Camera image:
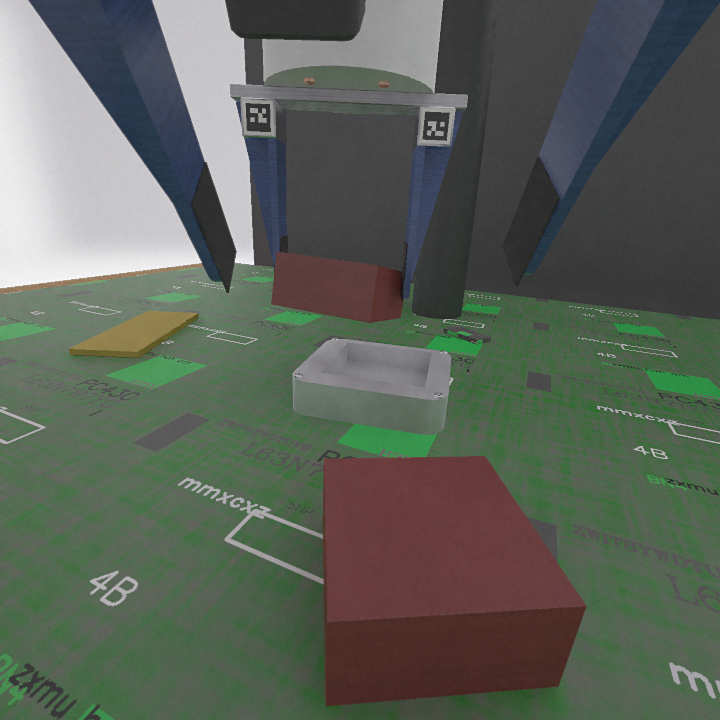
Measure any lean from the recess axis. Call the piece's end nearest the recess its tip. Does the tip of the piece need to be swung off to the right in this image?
Yes.
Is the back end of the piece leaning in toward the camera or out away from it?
away
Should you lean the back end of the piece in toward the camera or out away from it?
toward
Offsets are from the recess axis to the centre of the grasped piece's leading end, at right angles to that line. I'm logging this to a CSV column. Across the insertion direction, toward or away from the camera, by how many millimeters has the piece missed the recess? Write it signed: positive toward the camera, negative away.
4
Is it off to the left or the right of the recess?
left
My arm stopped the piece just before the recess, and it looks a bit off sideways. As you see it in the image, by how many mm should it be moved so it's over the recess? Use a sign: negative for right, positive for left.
-27 mm
